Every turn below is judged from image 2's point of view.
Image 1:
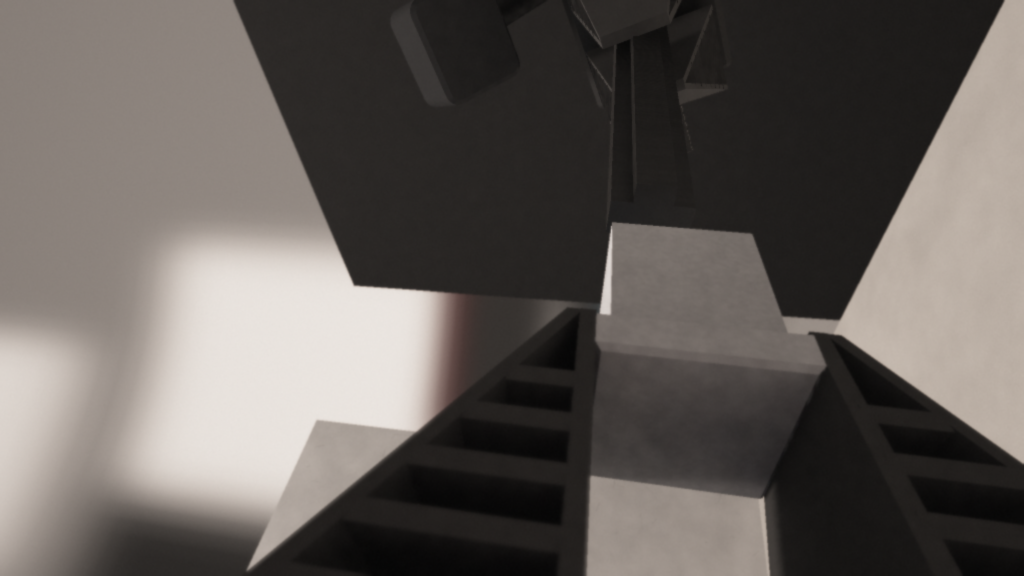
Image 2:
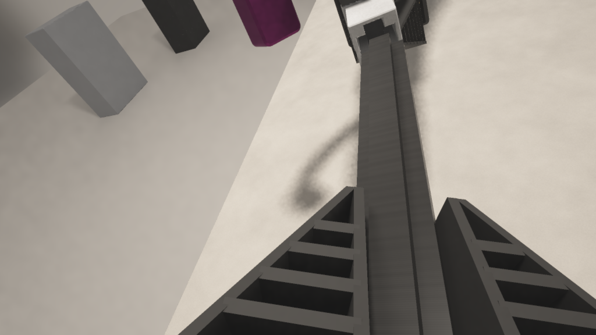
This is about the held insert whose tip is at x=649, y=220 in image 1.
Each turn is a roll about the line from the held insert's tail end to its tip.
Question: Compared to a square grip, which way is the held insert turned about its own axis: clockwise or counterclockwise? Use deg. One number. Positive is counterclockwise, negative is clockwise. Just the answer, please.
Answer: 24.4
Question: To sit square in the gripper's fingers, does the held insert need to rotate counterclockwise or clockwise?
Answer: Clockwise
